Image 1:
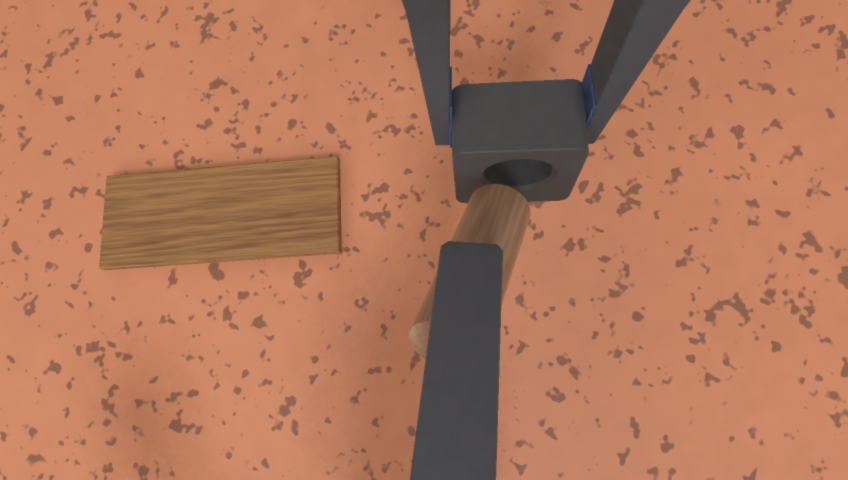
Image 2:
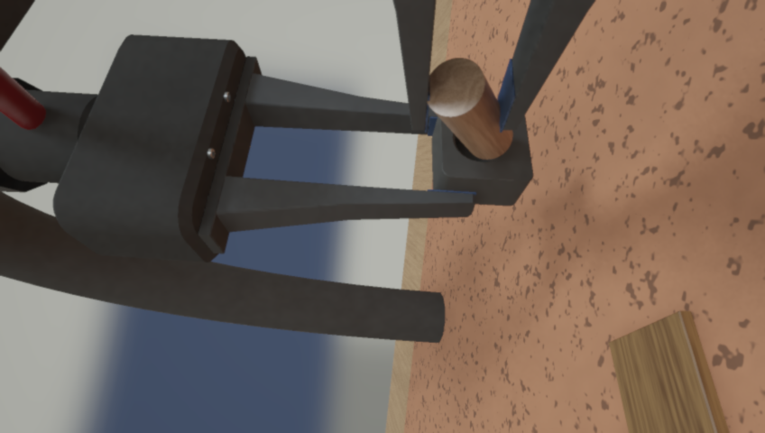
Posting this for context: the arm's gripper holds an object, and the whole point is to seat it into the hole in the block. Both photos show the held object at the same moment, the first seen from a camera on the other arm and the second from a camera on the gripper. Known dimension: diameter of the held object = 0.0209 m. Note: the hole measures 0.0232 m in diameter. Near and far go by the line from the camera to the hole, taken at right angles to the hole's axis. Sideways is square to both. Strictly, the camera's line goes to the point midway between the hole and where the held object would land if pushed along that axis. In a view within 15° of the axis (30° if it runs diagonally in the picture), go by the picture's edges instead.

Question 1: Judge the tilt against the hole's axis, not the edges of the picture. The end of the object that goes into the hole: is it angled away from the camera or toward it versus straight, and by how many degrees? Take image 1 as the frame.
Away from the camera, 30°
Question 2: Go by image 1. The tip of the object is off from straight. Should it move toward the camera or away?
toward
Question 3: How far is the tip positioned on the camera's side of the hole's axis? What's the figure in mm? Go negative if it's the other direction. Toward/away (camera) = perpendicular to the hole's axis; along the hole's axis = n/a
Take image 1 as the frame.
0
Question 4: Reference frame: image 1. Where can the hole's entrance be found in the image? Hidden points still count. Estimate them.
[517, 176]
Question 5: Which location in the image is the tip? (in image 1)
[499, 209]
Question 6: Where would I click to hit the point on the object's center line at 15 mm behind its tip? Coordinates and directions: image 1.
[488, 238]
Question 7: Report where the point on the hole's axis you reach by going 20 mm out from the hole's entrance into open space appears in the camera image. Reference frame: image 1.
[520, 232]
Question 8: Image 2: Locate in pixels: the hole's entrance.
[479, 139]
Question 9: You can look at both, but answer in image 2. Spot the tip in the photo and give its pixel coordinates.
[489, 136]
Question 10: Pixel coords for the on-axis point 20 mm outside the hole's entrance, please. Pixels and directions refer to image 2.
[491, 112]
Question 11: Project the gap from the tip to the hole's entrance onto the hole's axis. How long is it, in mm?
11 mm
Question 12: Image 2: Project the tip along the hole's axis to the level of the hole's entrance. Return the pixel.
[482, 151]
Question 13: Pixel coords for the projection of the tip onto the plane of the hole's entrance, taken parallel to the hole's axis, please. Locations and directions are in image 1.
[498, 177]
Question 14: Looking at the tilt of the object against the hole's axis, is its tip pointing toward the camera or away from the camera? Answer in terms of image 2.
Away
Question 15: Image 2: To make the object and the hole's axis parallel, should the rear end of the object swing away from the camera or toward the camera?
Away
